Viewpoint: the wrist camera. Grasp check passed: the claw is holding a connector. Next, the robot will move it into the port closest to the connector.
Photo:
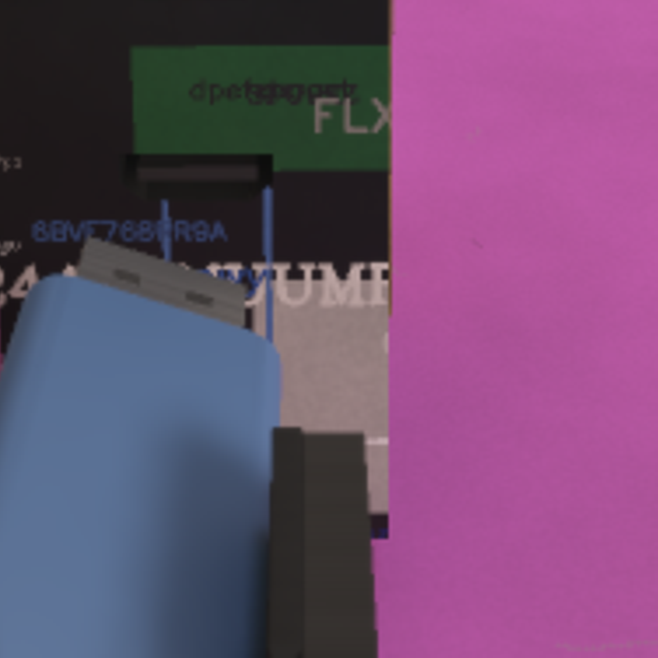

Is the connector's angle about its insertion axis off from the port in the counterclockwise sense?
No.
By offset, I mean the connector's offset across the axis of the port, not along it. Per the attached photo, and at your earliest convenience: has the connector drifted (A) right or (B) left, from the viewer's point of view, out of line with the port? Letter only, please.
B
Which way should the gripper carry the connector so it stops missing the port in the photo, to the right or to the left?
It should carry it to the right.
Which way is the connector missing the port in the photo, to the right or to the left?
It's missing it to the left.
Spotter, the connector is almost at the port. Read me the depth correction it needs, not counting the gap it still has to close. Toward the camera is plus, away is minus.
+2 mm
